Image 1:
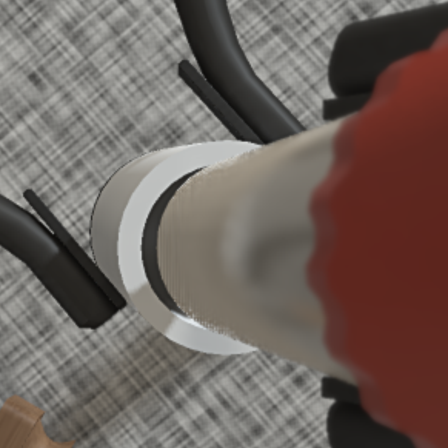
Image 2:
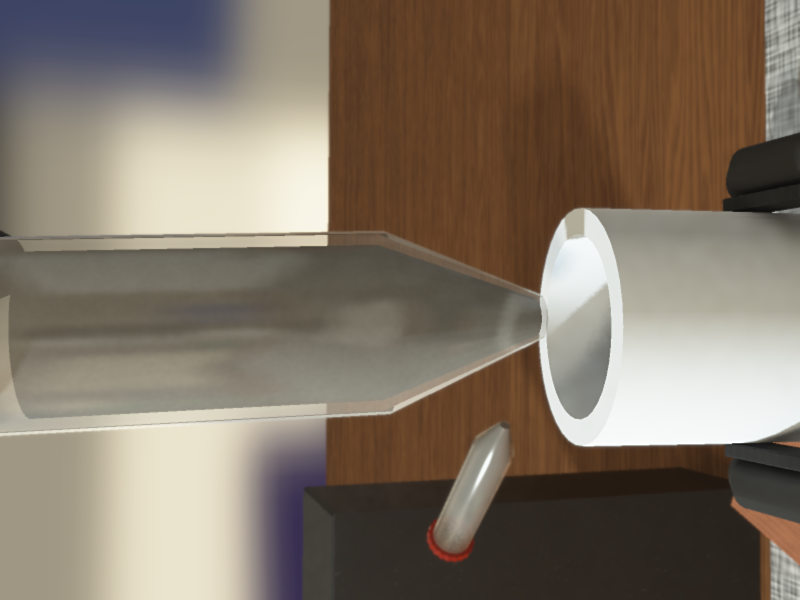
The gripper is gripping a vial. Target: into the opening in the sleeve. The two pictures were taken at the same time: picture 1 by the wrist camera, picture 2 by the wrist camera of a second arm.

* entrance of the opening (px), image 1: x=226, y=247
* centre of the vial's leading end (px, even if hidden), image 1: x=219, y=247
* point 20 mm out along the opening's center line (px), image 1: x=250, y=255
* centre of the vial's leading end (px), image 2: x=540, y=316
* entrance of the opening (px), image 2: x=575, y=326
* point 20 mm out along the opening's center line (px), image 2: x=446, y=326
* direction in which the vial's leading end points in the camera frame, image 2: [0.98, -0.03, 0.18]
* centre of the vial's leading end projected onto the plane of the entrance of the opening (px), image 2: x=579, y=316
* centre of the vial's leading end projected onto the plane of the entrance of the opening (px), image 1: x=213, y=245
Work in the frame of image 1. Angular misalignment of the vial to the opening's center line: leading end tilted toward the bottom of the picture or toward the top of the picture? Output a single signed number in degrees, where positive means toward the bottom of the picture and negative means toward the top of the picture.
3
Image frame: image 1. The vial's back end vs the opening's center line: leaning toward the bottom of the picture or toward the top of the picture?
up
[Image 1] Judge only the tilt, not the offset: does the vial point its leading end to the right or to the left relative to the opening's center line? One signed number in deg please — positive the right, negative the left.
0
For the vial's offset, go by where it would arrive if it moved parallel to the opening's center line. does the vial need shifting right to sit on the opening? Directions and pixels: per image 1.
yes
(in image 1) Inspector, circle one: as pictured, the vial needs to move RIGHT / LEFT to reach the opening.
Right
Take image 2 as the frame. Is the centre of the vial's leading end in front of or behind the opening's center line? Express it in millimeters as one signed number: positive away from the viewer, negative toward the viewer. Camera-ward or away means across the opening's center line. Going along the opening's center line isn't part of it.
-2
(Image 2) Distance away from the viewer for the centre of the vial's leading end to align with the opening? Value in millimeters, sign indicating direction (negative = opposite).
2
